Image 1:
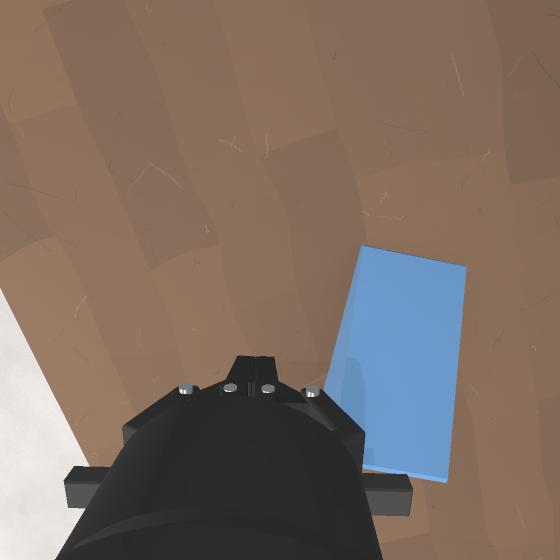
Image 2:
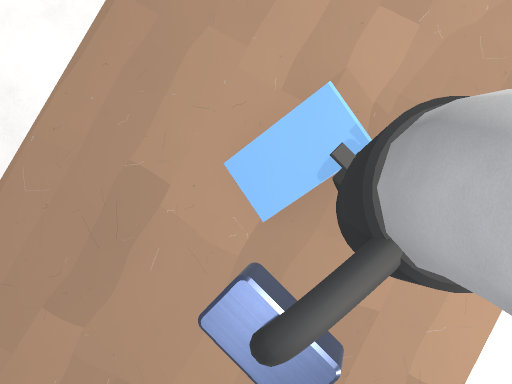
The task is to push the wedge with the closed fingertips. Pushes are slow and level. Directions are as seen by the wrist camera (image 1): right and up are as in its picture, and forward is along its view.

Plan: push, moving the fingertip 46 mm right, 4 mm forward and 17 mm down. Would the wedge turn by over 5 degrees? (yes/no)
yes

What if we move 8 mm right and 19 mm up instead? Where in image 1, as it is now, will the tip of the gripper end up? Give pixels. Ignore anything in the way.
(275, 331)
